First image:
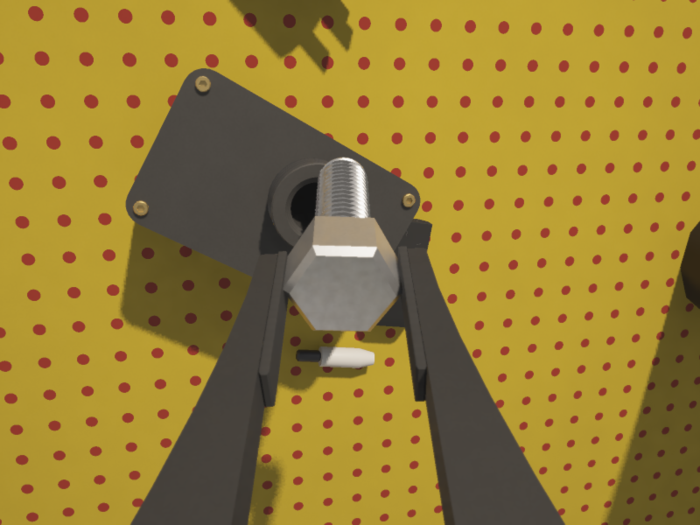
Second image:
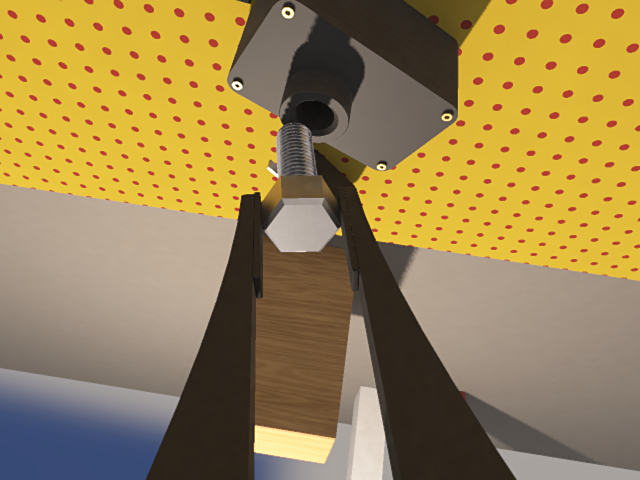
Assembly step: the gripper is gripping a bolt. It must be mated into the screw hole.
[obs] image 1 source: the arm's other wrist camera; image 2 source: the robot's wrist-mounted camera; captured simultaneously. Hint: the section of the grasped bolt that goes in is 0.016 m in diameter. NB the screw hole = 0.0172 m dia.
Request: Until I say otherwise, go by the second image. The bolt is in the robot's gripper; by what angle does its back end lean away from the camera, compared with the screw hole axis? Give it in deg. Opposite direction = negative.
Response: -18

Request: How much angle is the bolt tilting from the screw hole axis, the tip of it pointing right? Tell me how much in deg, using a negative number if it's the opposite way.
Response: -10

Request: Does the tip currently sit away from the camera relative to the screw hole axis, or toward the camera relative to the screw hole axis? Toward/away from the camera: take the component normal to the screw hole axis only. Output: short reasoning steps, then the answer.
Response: The second image: tip at [294, 137], screw hole at [313, 118]
The first image: tip at [342, 179], screw hole at [317, 209]
Let g be the gap along the axis, d the offset away from the second image's camera, and s the offset to the right in the second image
s ≈ -6.6 mm
In the second image it looks 9.5 mm out along the axis: 0.72 g + 0.69 d + 0.01 s = 9.5
In the first image it looks -2.2 mm out along the axis: 0.27 g - 0.67 d - 0.69 s = -2.2
Solving: g = 2.6 mm, d = 11.1 mm
Final answer: away

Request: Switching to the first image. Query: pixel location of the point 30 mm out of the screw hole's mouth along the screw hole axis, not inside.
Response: [335, 231]

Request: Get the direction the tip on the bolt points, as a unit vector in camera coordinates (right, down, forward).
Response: [0.00, -0.56, 0.83]

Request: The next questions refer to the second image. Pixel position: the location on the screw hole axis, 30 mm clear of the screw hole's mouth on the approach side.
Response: [302, 173]

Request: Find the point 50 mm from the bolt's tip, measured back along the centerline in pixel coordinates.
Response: [300, 208]

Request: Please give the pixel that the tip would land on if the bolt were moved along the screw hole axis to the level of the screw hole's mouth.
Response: [295, 132]

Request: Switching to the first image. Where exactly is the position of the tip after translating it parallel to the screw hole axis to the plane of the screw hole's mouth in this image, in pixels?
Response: [341, 177]

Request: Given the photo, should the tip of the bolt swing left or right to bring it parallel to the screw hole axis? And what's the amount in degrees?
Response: left, 12 degrees

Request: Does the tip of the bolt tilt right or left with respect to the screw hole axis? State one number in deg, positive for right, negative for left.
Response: +12
